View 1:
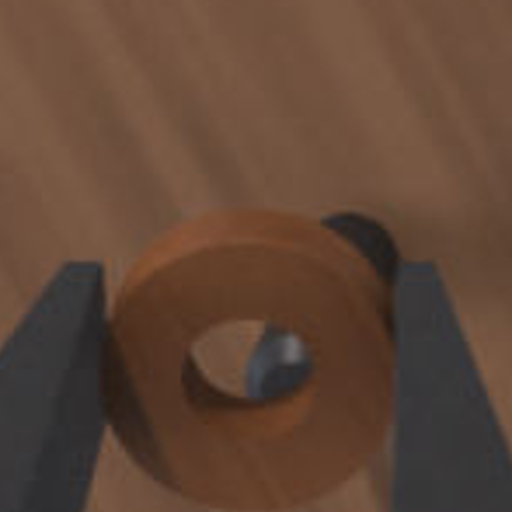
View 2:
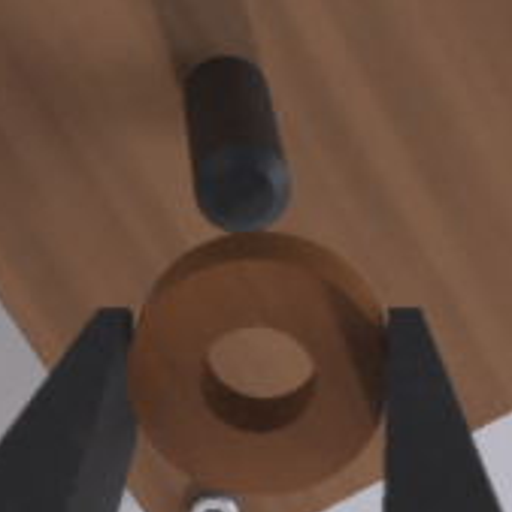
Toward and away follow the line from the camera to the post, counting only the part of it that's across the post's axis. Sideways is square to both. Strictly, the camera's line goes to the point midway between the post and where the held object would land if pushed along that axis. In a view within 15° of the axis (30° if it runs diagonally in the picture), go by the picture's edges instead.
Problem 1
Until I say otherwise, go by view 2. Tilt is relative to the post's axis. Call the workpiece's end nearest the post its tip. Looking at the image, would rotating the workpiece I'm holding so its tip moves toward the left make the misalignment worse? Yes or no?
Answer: No
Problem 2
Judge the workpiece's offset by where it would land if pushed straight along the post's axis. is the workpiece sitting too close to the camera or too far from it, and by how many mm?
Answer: too far from the camera, 8 mm
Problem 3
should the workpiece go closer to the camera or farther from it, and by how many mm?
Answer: closer to the camera, 8 mm
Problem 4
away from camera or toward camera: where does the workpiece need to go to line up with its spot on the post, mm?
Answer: toward camera, 8 mm
